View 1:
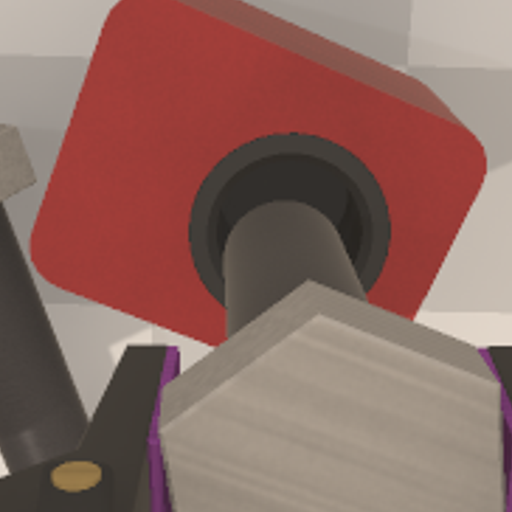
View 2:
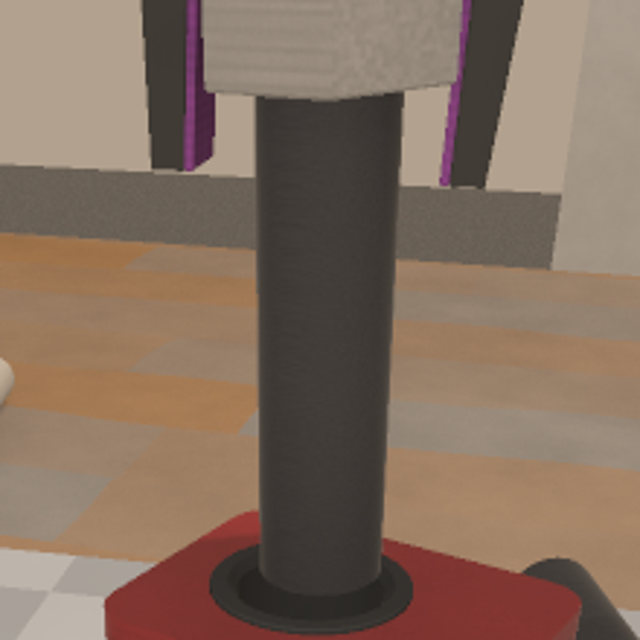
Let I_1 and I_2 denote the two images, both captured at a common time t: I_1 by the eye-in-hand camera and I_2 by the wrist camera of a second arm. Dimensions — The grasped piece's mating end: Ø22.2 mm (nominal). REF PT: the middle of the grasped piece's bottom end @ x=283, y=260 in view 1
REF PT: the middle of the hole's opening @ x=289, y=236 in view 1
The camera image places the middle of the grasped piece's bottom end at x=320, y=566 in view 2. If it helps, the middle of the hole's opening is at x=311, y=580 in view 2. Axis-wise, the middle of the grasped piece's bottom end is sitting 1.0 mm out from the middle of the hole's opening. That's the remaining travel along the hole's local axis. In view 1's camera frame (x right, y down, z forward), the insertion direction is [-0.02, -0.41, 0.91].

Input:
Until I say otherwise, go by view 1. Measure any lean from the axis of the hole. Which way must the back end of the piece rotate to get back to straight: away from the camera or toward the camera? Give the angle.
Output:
Away from the camera, 2°
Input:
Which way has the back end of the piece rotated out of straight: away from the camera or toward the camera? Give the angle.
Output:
Toward the camera, 2°
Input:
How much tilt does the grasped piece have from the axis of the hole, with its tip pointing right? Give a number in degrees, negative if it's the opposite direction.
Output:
-2
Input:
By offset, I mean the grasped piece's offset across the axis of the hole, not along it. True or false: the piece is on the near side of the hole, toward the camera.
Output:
False
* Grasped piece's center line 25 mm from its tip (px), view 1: x=293, y=301
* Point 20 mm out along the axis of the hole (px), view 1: x=294, y=270
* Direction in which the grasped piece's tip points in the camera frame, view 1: [-0.05, -0.38, 0.92]
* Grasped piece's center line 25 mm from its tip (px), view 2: x=322, y=437
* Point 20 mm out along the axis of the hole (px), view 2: x=316, y=477
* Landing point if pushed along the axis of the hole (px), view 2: x=320, y=571
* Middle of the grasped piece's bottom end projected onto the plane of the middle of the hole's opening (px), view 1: x=283, y=258
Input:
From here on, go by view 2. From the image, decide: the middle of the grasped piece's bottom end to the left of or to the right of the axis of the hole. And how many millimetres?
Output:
1.6 mm right
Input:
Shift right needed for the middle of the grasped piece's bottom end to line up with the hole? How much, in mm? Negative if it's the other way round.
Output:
-1.6
